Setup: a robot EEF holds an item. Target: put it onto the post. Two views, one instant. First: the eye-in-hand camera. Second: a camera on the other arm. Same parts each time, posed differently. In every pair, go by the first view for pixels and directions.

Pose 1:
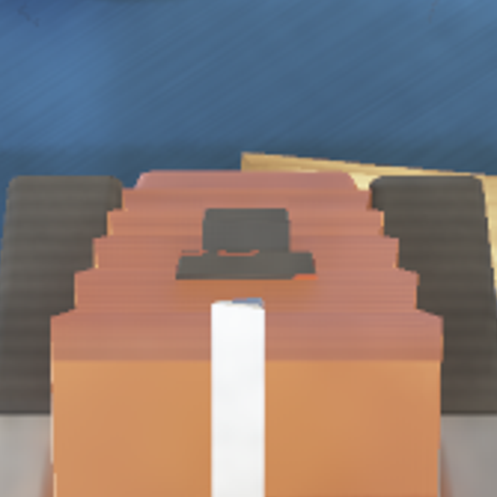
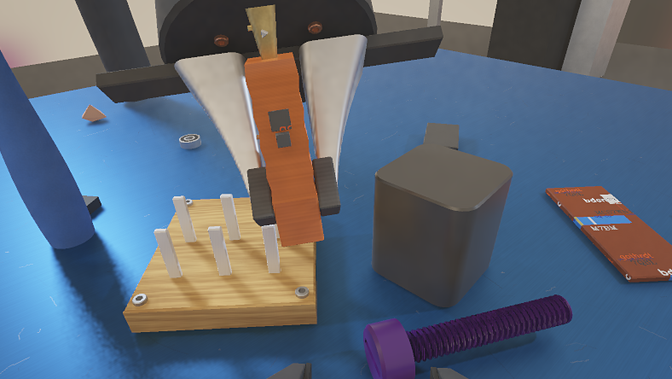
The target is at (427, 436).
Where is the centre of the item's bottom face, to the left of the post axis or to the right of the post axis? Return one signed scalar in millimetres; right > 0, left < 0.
-13.5
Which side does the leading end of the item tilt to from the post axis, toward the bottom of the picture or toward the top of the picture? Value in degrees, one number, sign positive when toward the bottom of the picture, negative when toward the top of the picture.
-6
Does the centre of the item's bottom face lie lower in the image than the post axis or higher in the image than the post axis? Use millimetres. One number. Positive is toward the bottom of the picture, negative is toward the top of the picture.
-13.6
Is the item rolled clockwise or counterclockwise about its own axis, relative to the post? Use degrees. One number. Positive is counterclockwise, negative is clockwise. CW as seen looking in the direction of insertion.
5
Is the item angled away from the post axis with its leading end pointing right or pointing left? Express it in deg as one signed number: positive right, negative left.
-5
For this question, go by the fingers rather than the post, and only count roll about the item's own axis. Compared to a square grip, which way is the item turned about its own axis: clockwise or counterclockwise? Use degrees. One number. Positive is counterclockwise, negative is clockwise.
0
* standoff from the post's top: 3.4 mm

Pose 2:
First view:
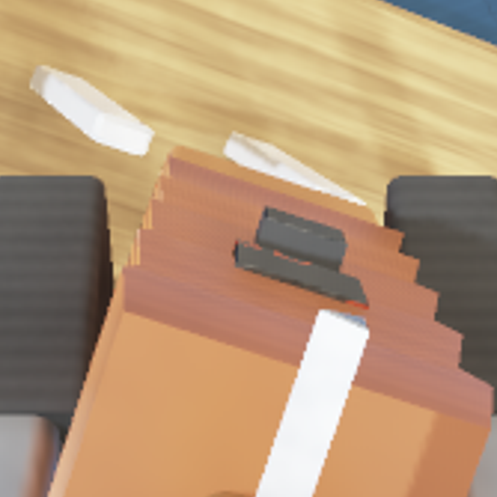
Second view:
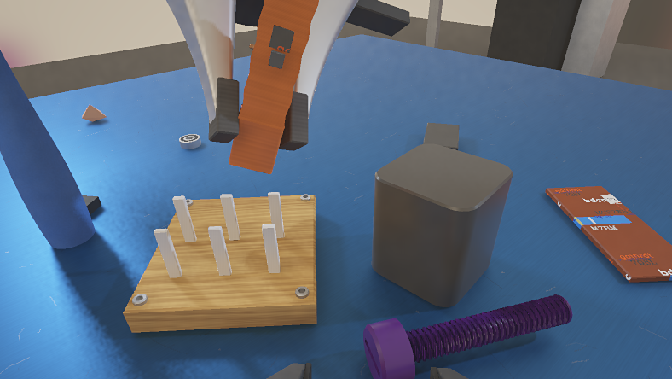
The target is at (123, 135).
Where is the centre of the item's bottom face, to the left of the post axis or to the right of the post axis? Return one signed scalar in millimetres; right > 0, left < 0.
1.9
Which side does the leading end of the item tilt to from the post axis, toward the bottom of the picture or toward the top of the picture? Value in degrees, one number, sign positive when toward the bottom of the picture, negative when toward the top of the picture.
7
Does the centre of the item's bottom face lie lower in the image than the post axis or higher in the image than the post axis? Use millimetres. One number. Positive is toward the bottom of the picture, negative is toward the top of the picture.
3.8
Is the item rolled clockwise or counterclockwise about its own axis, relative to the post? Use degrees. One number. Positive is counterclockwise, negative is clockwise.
3
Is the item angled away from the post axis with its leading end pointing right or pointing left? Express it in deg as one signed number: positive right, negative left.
19
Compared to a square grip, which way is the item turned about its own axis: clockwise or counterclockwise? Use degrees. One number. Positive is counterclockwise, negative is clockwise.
-18
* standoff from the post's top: 27.8 mm
